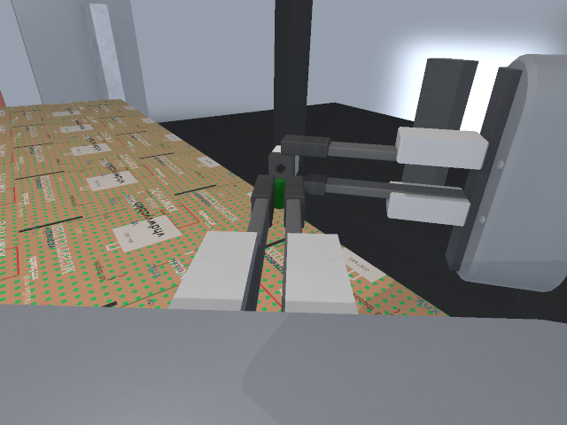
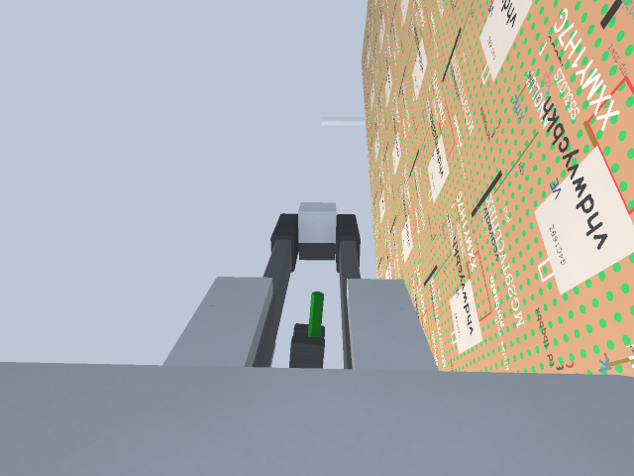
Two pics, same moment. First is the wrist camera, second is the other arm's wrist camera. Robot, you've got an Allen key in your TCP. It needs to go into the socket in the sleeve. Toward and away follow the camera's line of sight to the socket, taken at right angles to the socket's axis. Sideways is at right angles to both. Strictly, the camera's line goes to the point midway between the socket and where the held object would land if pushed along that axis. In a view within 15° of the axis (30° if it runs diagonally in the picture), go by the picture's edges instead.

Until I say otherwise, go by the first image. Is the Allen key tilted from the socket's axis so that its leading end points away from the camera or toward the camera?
Away
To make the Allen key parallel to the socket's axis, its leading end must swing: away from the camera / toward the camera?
Toward
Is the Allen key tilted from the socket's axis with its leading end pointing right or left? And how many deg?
Left, 7°
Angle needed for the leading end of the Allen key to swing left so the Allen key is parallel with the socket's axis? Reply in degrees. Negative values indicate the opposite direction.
-7
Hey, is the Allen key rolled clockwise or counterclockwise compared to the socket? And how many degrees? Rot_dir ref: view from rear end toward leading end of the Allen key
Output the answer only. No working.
0°
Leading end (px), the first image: [281, 181]
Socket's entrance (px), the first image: [280, 169]
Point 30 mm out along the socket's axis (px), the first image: [269, 187]
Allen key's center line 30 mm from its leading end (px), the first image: [279, 199]
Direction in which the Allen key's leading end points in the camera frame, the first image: [0.02, -0.40, 0.92]
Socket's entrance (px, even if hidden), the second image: [317, 253]
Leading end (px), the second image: [317, 293]
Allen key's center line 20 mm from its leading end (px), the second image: [314, 330]
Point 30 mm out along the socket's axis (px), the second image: [317, 306]
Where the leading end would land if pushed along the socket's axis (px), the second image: [317, 257]
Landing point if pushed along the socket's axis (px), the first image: [287, 170]
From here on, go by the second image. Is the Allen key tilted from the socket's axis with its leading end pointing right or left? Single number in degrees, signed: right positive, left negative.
5
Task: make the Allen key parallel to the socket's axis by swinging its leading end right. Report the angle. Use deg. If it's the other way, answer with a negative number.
-5
